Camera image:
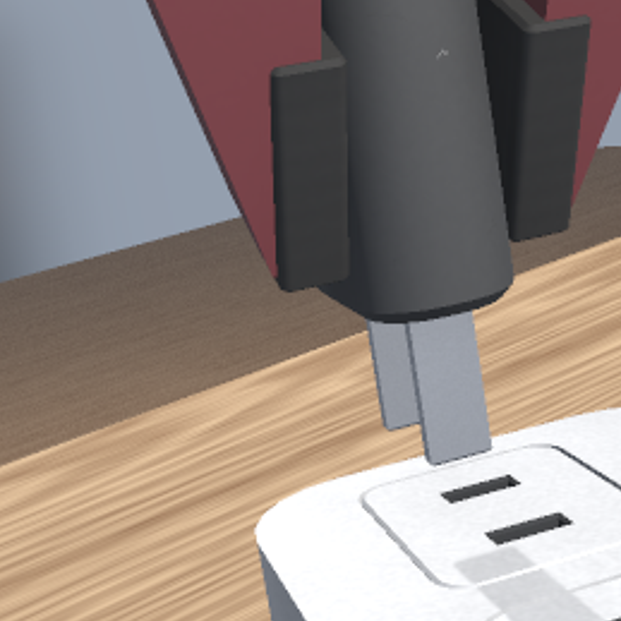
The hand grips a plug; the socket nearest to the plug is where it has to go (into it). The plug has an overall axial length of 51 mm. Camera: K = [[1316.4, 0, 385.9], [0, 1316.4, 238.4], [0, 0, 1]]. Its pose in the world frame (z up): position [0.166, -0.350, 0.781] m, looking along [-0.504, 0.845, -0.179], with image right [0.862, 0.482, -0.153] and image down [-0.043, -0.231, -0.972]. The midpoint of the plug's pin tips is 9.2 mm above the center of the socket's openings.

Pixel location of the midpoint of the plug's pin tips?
x=435, y=440

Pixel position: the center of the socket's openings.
x=503, y=507

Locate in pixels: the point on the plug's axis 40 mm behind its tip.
x=373, y=38

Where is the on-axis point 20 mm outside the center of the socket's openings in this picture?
x=476, y=320

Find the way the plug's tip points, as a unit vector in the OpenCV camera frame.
[0.15, 0.97, 0.18]

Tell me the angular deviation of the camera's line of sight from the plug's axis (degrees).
71 deg

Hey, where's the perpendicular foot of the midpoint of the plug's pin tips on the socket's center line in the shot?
x=491, y=423

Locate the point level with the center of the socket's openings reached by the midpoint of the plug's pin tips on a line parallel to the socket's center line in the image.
x=449, y=526

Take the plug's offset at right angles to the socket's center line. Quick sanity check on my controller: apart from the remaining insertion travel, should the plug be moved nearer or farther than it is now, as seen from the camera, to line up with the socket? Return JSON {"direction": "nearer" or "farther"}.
{"direction": "farther"}

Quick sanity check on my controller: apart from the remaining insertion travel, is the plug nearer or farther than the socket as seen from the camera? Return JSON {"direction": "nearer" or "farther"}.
{"direction": "nearer"}

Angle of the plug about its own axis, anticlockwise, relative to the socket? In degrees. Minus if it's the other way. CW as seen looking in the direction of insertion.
1

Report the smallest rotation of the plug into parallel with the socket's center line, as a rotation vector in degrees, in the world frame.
[0, 0, 0]

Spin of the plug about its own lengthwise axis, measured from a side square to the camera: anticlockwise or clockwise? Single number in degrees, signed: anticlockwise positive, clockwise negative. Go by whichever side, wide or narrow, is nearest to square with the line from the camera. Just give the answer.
18

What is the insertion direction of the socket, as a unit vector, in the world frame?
[0.00, 0.00, -1.00]
